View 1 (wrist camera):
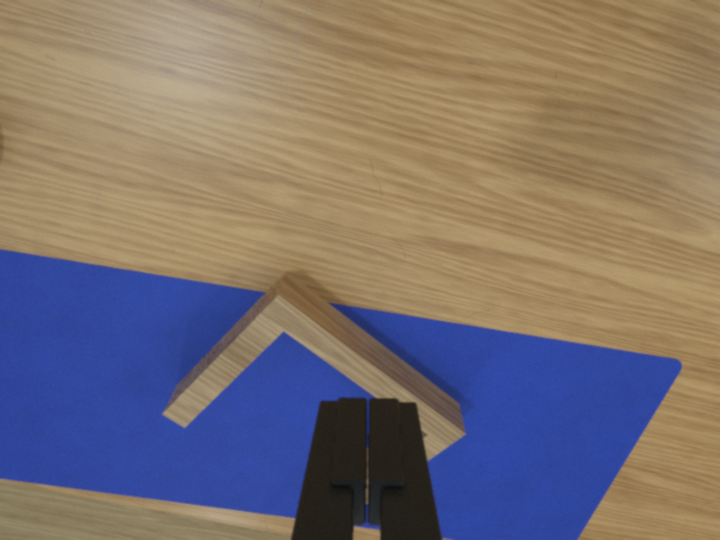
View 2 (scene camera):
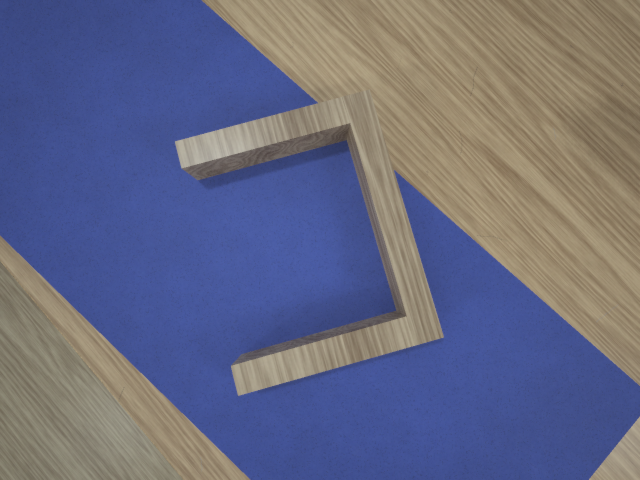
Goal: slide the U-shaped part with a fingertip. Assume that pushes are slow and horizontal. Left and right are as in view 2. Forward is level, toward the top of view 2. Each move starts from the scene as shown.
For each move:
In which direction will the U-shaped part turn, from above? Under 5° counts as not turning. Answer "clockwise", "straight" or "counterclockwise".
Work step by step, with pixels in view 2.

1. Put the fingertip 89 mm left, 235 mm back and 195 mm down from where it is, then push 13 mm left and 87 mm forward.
Center of mass: (333, 231)
Path: (361, 396) to (341, 268)
Looking along the push, its line passes 2 mm right of the center of mass.
That leaves almost no lever to turn it.
Answer: straight

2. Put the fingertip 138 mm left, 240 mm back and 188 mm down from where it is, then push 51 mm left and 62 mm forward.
Center of mass: (333, 231)
Path: (287, 407) to (213, 312)
Looking along the push, its line passes 97 mm left of the center of mass.
Pushing on the left turns it clockwise.
Answer: clockwise

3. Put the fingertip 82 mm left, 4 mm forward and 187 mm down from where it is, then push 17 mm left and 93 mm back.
Center of mass: (333, 231)
Path: (368, 54) to (345, 183)
Looking along the push, its line passes 2 mm left of the center of mass.
That leaves almost no lever to turn it.
Answer: straight

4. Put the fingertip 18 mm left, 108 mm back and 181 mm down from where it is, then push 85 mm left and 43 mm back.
Center of mass: (333, 231)
Path: (467, 208) to (341, 272)
Looking along the push, its line passes 27 mm left of the center of mass.
Pushing on the left turns it clockwise.
Answer: clockwise

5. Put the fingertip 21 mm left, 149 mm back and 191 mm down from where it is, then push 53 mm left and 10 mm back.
Center of mass: (333, 231)
Path: (458, 269) to (382, 284)
Looking along the push, its line passes 42 mm left of the center of mass.
Pushing on the left turns it clockwise.
Answer: clockwise
